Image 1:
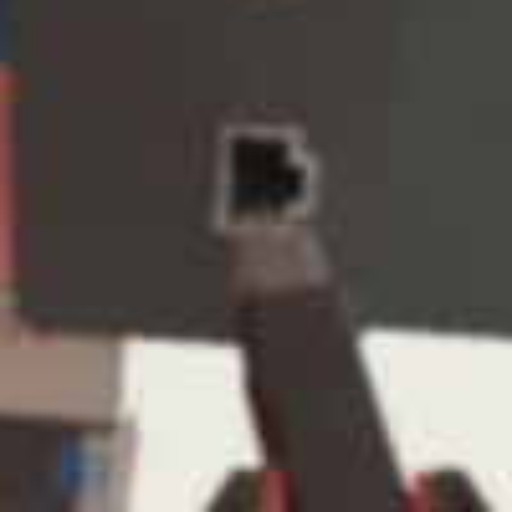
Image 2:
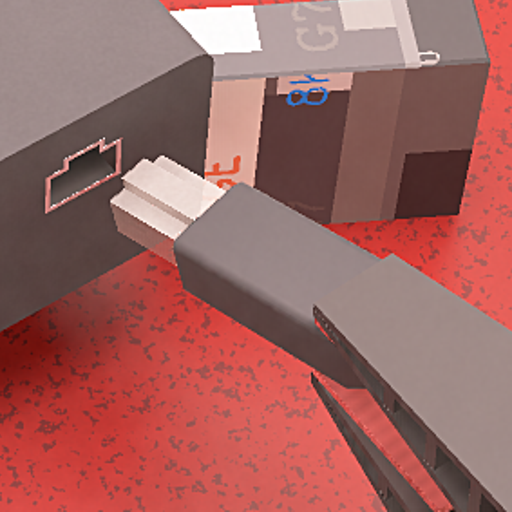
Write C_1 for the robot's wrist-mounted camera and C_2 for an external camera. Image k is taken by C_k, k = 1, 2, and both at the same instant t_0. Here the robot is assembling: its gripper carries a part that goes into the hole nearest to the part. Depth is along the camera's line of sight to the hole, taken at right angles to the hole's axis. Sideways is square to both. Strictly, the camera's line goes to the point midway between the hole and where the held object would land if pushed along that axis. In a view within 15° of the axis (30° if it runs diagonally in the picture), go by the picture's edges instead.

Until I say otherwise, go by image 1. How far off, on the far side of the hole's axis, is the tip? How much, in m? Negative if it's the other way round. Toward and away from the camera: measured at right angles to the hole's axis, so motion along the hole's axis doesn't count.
0.0045
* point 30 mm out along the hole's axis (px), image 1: (243, 312)
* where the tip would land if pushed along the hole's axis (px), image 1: (267, 215)
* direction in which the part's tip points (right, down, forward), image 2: [-0.63, -0.37, 0.68]
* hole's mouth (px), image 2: (83, 175)
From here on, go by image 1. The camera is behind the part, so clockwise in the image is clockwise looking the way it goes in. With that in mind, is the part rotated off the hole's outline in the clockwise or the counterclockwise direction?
It's rotated off in the counterclockwise direction.
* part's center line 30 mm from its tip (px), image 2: (288, 279)
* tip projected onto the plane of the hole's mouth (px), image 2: (107, 156)
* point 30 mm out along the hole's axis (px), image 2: (200, 312)
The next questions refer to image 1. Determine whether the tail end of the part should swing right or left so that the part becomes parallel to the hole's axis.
left
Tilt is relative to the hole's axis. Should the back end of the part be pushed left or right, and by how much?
Left, 14°
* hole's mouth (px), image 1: (257, 181)
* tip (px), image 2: (139, 192)
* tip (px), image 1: (264, 248)
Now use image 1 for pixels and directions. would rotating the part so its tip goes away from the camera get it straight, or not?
yes
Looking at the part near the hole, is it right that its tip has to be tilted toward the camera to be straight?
No
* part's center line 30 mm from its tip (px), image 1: (318, 435)
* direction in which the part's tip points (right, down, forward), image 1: [-0.22, -0.67, 0.71]
